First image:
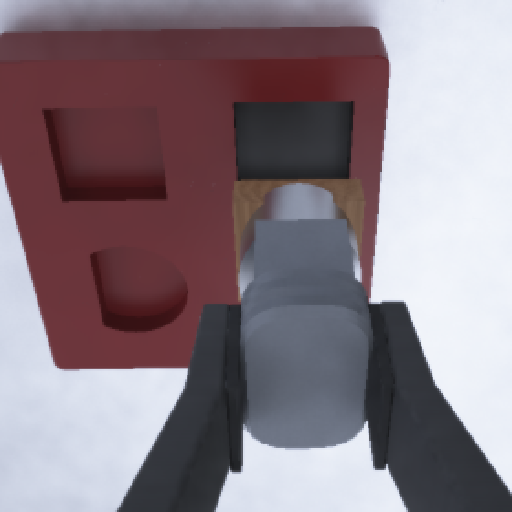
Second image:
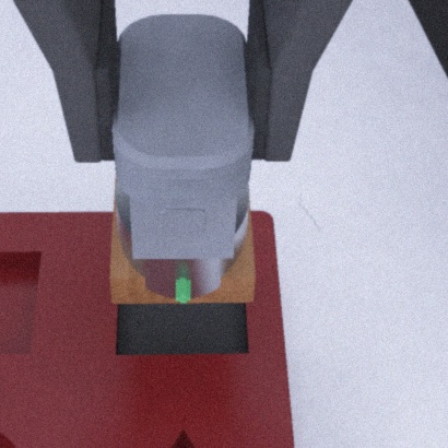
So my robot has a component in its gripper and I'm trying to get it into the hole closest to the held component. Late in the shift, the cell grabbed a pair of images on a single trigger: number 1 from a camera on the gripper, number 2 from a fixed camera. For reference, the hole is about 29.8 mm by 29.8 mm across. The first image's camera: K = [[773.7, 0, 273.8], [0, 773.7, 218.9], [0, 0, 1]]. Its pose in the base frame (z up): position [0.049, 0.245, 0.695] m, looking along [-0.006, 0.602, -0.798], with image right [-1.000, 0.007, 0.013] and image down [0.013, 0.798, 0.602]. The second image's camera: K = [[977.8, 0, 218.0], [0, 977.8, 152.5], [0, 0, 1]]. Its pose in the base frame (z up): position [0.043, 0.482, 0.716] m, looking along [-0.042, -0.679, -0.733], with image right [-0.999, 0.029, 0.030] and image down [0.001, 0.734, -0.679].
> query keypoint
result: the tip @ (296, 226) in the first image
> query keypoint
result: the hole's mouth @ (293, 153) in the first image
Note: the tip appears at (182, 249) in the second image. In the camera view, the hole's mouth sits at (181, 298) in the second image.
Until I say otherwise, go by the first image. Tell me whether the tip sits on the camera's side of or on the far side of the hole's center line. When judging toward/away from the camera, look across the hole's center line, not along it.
far side
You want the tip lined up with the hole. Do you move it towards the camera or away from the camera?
towards
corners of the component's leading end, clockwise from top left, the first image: (237, 180), (356, 178), (350, 269), (241, 271)
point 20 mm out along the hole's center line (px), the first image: (296, 198)
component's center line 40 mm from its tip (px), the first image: (304, 352)
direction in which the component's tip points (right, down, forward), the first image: [-0.01, -0.60, 0.80]
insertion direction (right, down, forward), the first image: [-0.01, -0.60, 0.80]
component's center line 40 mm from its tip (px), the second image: (182, 116)
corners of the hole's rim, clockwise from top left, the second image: (120, 248), (242, 247), (248, 353), (115, 355)
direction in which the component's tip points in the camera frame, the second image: [-0.03, 0.68, 0.73]
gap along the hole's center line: 25 mm
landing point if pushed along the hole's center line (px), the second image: (181, 315)
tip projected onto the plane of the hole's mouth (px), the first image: (293, 168)
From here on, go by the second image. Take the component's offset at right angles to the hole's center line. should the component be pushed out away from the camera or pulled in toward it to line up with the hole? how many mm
pushed out away from the camera, 5 mm
